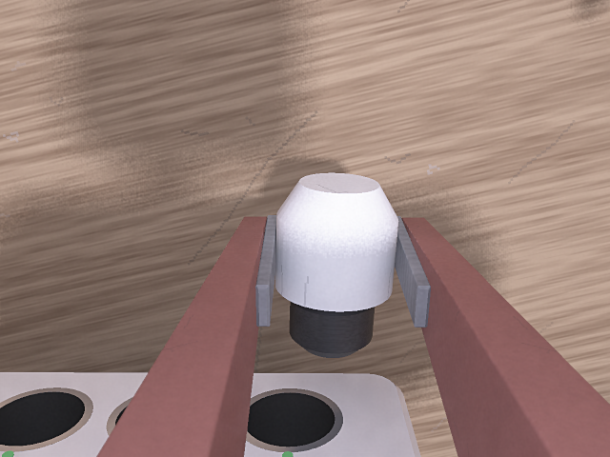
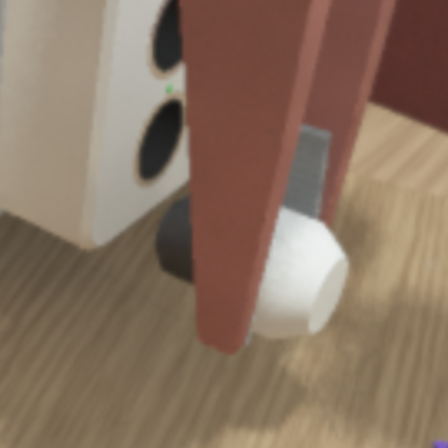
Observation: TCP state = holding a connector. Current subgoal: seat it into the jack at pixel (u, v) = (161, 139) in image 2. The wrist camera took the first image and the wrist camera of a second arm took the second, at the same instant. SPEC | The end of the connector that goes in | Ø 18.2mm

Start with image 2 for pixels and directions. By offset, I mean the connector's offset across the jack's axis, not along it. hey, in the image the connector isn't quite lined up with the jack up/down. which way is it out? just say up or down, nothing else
down

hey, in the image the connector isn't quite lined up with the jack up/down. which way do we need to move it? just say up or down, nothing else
up

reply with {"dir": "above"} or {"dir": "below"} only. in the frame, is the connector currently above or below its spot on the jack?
{"dir": "below"}

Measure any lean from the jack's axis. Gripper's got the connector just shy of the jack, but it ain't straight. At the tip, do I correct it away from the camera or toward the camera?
Toward

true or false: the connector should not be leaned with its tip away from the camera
true

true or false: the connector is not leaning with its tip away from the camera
false
